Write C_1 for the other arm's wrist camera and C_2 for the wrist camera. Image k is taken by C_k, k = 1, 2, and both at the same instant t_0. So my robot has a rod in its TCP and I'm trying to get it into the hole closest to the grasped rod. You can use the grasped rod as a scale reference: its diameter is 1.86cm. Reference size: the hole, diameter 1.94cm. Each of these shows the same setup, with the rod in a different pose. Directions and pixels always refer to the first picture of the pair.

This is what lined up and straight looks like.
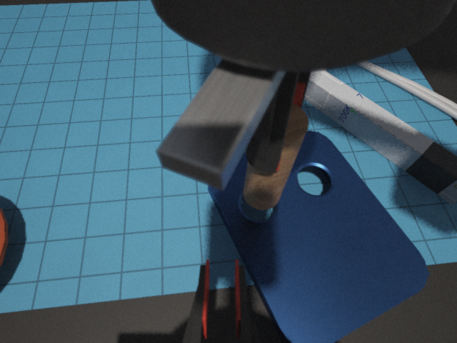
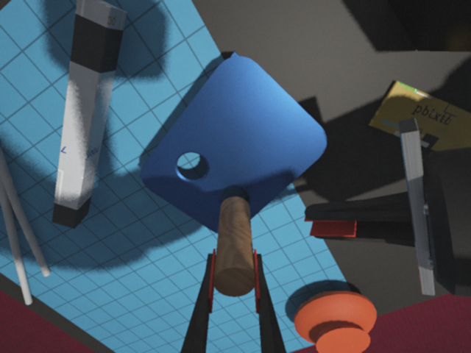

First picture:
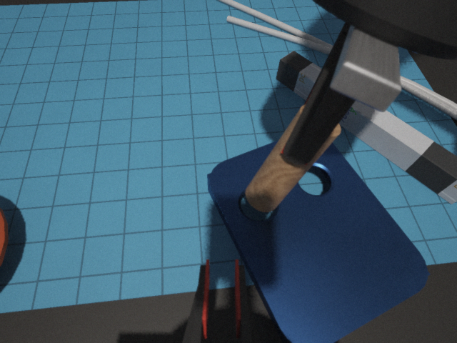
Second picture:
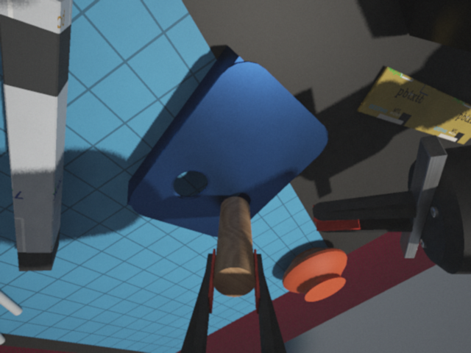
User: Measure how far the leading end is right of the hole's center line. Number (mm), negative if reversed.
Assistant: 1

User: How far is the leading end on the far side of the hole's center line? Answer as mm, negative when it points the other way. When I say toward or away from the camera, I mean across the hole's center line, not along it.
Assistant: 2
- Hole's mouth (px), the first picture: (258, 203)

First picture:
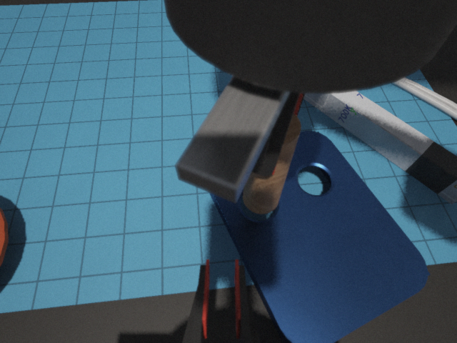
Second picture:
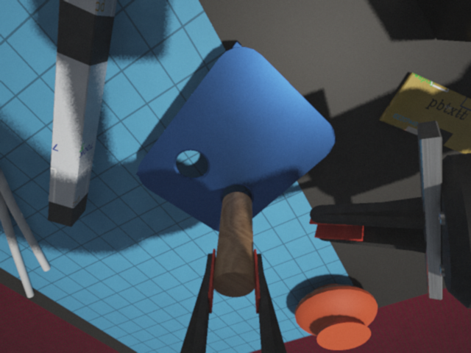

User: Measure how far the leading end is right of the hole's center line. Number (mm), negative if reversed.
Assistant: 0

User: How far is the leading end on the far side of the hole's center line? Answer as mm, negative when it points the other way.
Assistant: 0
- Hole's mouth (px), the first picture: (258, 203)

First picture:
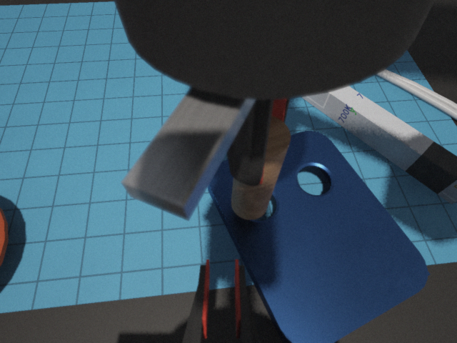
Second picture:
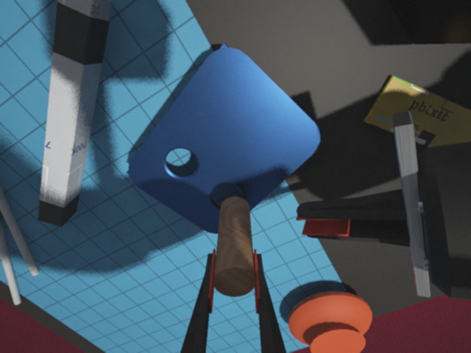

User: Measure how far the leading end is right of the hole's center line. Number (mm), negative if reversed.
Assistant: -5

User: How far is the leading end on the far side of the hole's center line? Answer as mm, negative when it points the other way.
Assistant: -5
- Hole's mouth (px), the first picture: (258, 203)

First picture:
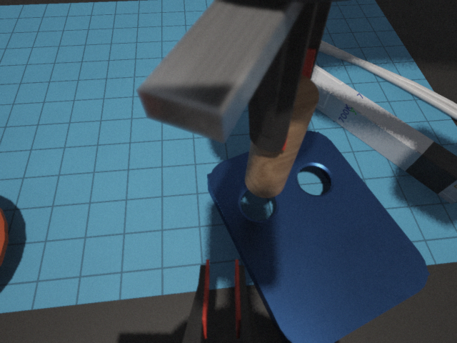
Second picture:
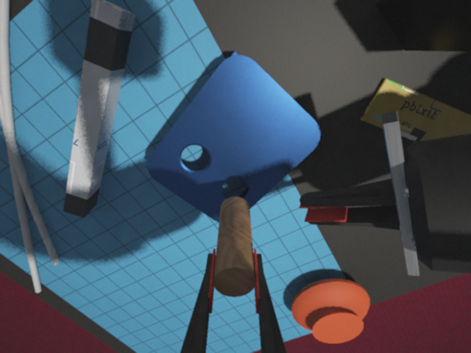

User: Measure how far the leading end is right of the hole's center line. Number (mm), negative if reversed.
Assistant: 0

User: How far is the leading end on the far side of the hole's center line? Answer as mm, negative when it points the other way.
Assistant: 0
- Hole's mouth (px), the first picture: (258, 203)
